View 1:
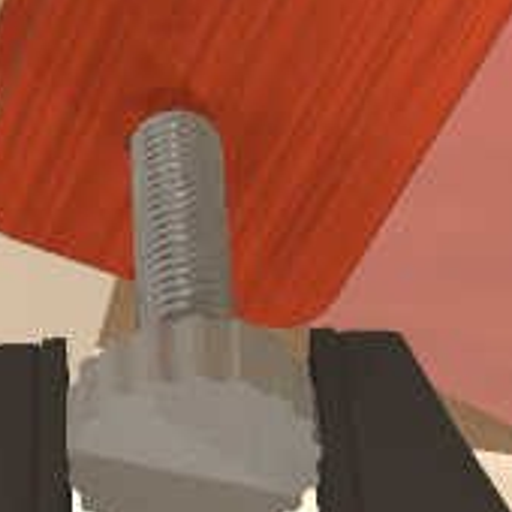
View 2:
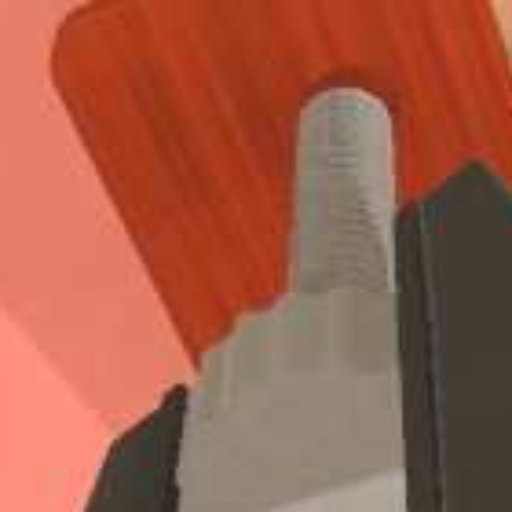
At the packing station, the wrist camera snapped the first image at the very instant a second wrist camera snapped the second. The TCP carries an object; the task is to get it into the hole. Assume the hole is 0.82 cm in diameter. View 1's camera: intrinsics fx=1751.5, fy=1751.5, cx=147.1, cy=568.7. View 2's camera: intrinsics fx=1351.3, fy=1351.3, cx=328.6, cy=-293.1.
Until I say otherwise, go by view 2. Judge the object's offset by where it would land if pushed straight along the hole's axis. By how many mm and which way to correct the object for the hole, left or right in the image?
0.8 mm right
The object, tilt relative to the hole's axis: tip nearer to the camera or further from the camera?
Further
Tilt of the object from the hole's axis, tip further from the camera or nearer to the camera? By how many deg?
7 degrees further
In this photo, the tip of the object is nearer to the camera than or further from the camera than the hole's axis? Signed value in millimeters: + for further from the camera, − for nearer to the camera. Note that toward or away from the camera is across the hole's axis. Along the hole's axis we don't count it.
0.1
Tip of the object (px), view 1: (176, 144)
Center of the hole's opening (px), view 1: (166, 128)
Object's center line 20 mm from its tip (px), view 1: (185, 306)
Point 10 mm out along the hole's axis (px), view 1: (170, 190)
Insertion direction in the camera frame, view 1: [-0.03, -0.70, 0.72]
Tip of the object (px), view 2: (344, 126)
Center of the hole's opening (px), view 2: (351, 106)
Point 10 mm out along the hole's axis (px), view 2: (364, 189)
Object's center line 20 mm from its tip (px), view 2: (344, 293)
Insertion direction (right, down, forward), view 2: [-0.08, -0.38, 0.92]
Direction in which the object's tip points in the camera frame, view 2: [0.01, -0.28, 0.96]
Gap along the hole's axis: 2.3 mm
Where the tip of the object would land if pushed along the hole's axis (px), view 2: (342, 108)
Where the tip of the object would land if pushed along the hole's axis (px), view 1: (175, 131)
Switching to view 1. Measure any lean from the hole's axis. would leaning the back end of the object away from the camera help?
no
